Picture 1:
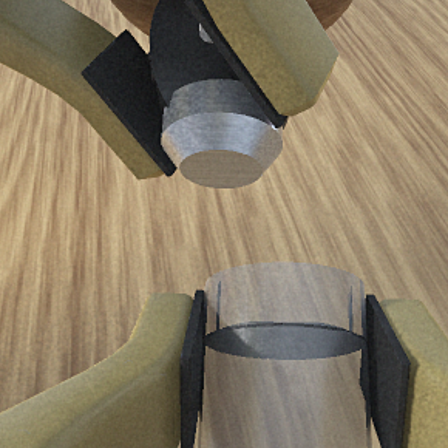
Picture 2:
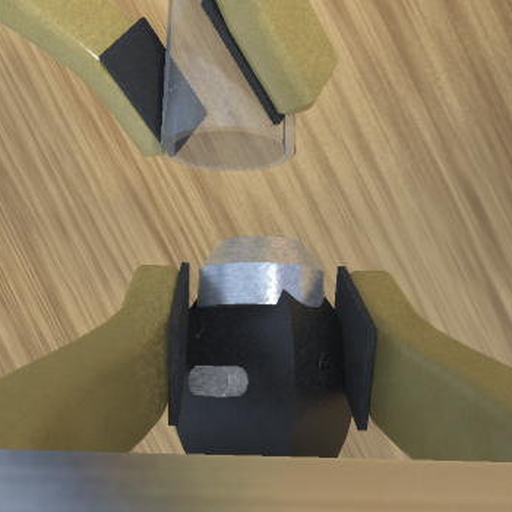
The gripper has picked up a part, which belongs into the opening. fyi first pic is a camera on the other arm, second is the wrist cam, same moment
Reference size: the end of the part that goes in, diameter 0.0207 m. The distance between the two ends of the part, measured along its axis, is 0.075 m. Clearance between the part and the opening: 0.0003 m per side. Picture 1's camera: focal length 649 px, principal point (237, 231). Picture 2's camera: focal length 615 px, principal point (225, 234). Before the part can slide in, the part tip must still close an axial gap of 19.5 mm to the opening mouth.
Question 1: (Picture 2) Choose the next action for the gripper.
Move the part 6 mm left and 9 mm away from the camera. Then guide it straight in.
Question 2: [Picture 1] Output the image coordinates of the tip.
(221, 170)
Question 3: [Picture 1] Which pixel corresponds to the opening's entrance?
(284, 288)
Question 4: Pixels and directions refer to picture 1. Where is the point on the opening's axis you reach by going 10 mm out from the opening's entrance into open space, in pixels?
(284, 231)
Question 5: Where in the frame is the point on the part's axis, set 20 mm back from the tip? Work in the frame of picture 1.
(225, 71)
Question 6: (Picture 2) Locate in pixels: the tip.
(261, 244)
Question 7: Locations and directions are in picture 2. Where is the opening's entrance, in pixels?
(228, 151)
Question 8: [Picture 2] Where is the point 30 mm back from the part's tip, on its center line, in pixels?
(258, 432)
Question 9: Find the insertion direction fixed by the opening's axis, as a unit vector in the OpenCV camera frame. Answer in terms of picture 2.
[0.03, -0.98, 0.21]
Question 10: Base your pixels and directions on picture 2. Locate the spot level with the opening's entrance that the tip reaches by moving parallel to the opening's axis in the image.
(262, 134)
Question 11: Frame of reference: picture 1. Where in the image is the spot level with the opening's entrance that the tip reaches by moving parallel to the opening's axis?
(216, 281)
